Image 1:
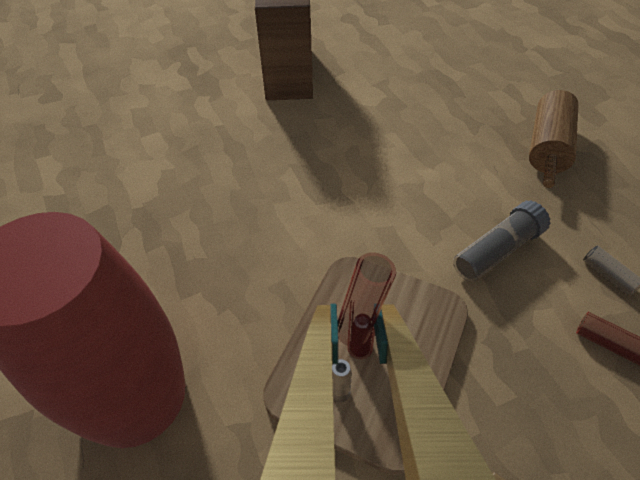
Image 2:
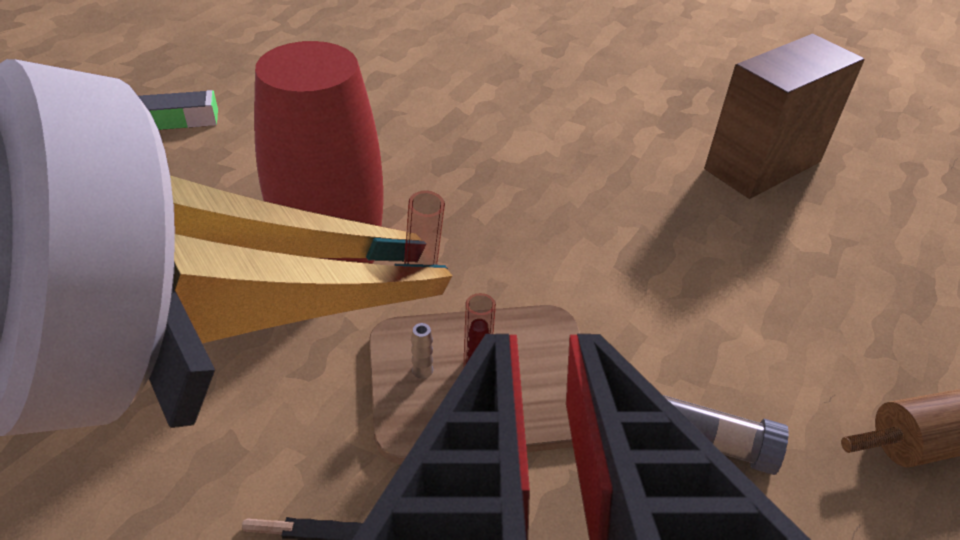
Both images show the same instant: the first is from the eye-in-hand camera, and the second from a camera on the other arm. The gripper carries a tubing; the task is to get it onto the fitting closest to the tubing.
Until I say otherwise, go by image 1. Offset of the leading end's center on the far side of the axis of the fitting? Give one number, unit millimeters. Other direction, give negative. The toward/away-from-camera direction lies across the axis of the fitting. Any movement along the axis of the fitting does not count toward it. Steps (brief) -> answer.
Image 1: leading end at [352, 331], fitting at [341, 367]
Image 2: leading end at [419, 275], fitting at [421, 329]
Let g be the gap along the axis, d the offset away from image 1's camera, and s the offset to the right in image 1
s ≈ 3.1 mm
In image 1 it looks 11.7 mm out along the axis: 0.41 g + 0.91 d - 0.02 s = 11.7
In image 2 it looks 18.8 mm out along the axis: 0.66 g + 0.3 d - 0.68 s = 18.8
Solving: g = 32.4 mm, d = -1.7 mm
Answer: -1.7

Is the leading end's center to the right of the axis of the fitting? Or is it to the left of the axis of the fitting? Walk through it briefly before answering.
Leading end at [352, 331], fitting at [341, 367]
Gap along the axis ≈ 32.4 mm
Pushed straight on, it lands at [349, 372]
Its miss has a component of 8.2 px right
Scale that way ≈ 2.63 px/mm
Offset = 8.2 / 2.63 = 3.1 mm
Answer: right

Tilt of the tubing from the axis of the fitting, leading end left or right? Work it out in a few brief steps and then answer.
Leading end at [352, 331]
30 mm back along its center line: [371, 281]
If it were straight, that would be at [355, 281]
The difference has a component of 15.8 px right
At about 3.54 px/mm, that's 15.8 / 3.54 = 4.5 mm
Its tail end leans asin(4.5 / 30) = 9° that way, so its leading end points left
Answer: left
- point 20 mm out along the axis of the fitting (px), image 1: [342, 343]
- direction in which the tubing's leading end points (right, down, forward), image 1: [-0.14, 0.62, 0.78]
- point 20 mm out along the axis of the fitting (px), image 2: [420, 293]
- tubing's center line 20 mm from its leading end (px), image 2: [423, 237]
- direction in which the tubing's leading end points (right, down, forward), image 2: [-0.13, 0.62, 0.77]
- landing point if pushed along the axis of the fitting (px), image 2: [421, 336]

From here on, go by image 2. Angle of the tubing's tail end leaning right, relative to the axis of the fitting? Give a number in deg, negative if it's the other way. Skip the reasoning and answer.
4

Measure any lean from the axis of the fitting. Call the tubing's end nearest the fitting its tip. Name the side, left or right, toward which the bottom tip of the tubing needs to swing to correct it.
right
